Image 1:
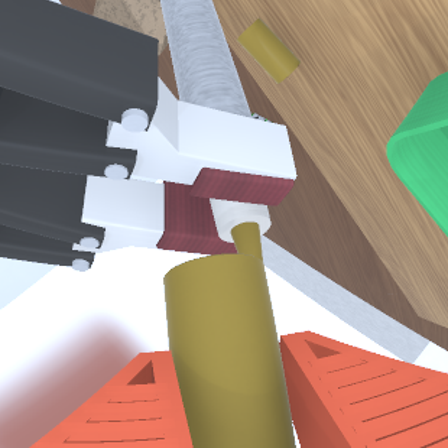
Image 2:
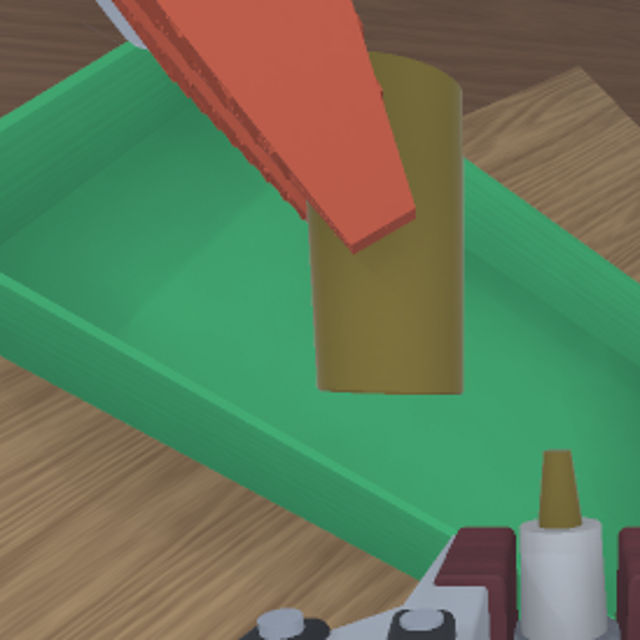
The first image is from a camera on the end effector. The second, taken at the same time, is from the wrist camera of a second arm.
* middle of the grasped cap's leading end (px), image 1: x=213, y=272
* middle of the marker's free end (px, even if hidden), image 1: x=254, y=271
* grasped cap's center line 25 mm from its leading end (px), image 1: x=232, y=419
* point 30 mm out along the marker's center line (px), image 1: x=283, y=402
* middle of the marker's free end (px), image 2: x=557, y=450
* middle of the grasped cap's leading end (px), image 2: x=392, y=392
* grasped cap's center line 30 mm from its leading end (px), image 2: x=383, y=102
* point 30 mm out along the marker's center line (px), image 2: x=547, y=227
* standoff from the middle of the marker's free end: 9.3 mm
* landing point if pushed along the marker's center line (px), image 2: x=400, y=471
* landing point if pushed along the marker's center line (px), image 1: x=205, y=226

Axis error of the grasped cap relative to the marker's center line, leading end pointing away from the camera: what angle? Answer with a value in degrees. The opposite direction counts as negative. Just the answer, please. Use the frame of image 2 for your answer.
1

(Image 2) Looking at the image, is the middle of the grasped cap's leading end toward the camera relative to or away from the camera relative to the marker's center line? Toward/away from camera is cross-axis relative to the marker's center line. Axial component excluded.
toward

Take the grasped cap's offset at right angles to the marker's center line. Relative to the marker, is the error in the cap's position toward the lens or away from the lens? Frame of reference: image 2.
Toward the lens

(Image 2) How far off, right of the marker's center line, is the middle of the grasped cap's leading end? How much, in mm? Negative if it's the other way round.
-20.8

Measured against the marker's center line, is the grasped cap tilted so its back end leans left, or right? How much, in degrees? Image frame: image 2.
right, 4 degrees
